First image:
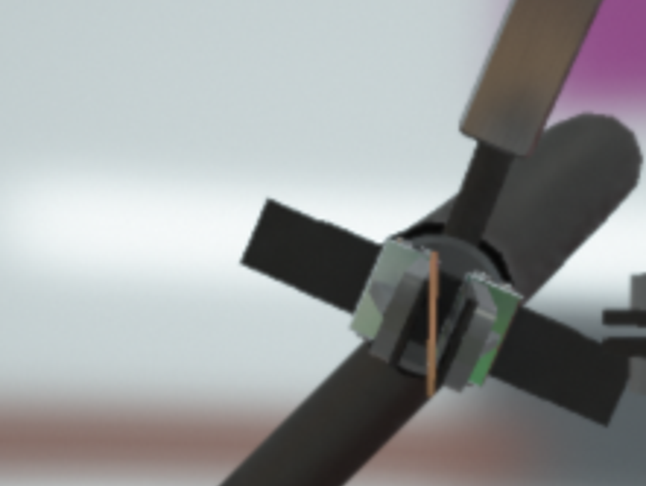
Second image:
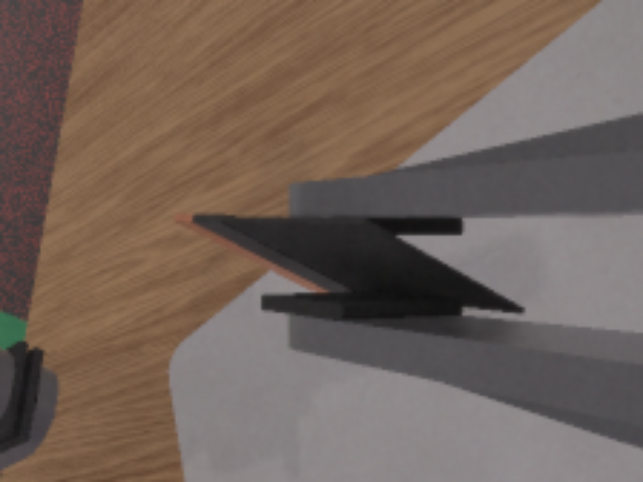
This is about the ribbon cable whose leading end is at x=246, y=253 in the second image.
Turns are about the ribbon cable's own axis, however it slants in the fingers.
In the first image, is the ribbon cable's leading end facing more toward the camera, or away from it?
Toward

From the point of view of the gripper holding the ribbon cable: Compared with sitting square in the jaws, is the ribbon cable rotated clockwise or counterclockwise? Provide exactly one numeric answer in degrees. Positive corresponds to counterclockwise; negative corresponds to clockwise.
-23

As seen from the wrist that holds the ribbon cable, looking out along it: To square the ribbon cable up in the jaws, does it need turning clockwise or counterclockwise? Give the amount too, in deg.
Counterclockwise, 23 degrees

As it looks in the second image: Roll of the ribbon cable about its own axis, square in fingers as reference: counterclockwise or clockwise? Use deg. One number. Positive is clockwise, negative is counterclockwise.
+23
